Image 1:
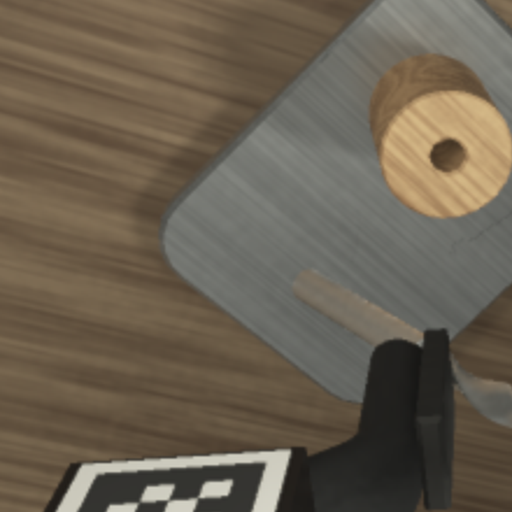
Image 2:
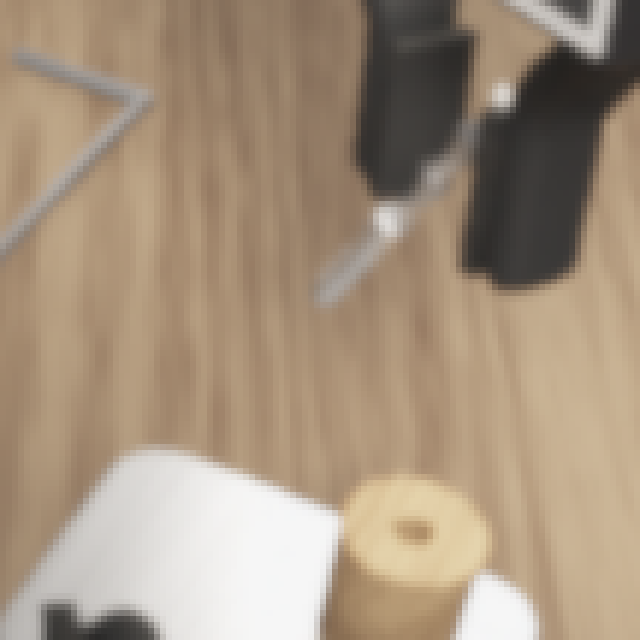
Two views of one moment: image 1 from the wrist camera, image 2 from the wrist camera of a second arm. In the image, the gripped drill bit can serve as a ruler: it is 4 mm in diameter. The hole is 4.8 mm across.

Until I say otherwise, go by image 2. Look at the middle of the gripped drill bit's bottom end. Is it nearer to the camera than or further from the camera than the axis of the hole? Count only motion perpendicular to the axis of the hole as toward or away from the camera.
further

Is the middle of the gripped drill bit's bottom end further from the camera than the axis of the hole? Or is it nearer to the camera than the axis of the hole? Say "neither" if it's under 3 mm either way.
further

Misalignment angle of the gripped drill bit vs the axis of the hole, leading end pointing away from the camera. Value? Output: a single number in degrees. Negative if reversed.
26.7

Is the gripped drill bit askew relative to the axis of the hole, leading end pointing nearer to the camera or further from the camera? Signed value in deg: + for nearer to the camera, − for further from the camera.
-26.7

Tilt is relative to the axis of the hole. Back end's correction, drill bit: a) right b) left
b

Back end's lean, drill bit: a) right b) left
a

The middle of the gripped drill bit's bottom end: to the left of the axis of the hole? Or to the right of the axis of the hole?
left

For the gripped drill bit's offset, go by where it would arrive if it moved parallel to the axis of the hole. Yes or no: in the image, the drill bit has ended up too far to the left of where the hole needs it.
Yes

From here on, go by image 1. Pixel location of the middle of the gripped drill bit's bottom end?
(305, 283)

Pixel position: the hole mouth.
(447, 156)

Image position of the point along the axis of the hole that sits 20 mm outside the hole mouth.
(469, 209)

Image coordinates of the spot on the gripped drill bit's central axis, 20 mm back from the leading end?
(407, 345)

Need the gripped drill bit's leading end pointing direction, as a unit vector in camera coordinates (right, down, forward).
[-0.68, -0.30, 0.67]

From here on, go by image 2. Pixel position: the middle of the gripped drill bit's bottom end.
(324, 292)

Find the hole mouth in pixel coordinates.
(413, 528)

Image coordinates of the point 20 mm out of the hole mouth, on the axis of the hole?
(446, 411)

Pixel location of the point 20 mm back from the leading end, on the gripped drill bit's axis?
(383, 230)

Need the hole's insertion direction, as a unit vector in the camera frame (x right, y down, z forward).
[-0.01, 0.71, 0.70]

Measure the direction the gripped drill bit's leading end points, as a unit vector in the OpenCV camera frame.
[-0.13, 0.26, 0.96]

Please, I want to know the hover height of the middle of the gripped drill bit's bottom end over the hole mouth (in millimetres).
23.1

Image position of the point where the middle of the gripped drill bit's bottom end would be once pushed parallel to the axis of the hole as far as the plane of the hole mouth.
(296, 429)

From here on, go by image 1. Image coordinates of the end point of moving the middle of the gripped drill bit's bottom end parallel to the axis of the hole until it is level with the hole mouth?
(300, 212)

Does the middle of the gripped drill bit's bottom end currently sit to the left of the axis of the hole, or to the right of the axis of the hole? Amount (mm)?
21.1 mm left
